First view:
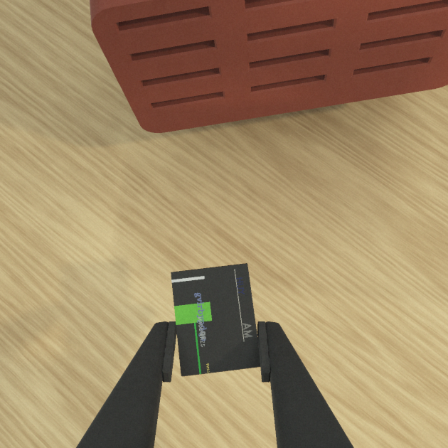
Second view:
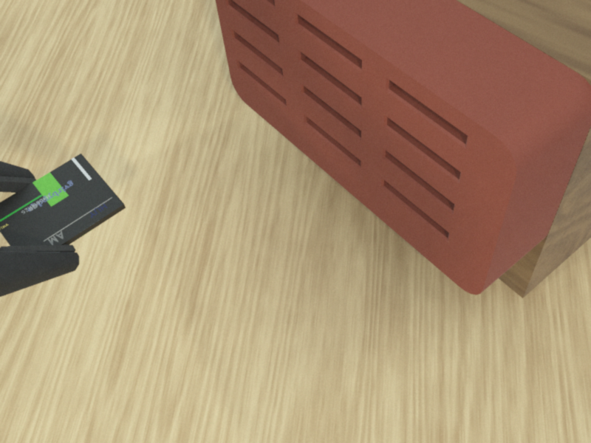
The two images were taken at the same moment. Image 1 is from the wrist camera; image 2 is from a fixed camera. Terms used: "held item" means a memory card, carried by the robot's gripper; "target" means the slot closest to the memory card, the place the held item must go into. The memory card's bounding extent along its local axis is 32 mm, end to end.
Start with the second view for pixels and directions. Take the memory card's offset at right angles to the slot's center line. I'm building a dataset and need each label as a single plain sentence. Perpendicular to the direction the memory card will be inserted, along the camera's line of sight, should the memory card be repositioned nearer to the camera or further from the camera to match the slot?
It should be repositioned further from the camera.
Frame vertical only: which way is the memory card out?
Toward the top
